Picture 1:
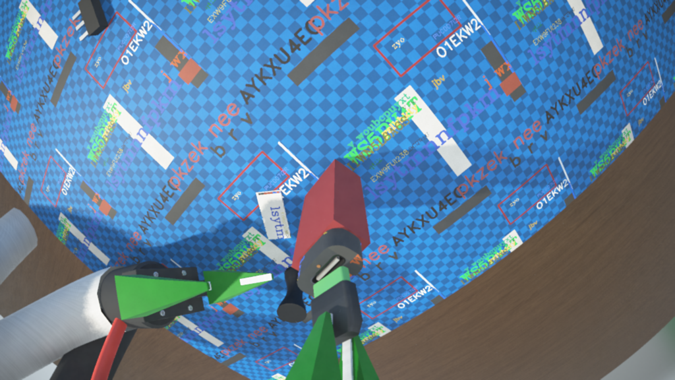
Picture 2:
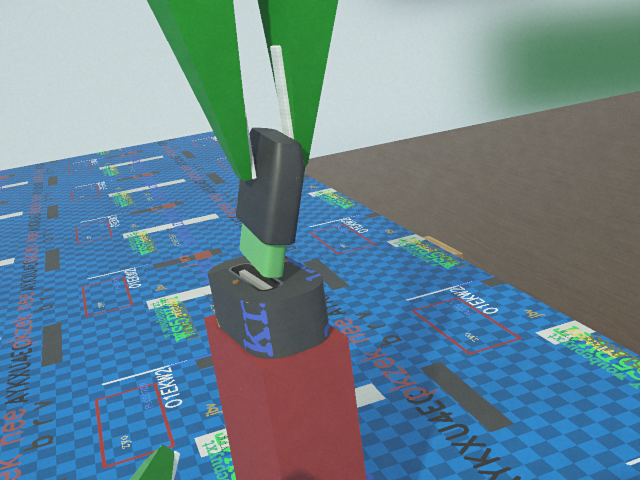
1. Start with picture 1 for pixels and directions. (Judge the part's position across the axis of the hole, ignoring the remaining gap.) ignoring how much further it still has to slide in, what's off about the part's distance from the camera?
it's too far

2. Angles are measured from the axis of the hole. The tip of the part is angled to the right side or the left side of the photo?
It is angled to the left side.

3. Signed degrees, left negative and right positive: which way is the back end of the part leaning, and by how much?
+8°

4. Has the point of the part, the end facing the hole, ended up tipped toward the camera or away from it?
Toward the camera

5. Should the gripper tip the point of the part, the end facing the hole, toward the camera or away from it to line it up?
Away from it

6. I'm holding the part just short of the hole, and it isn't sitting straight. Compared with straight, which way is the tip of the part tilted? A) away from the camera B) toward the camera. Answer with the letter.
B

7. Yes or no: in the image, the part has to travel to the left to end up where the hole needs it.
Yes

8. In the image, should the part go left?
Yes

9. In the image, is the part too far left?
No

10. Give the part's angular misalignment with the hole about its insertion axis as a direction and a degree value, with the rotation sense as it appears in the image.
clockwise 6 deg
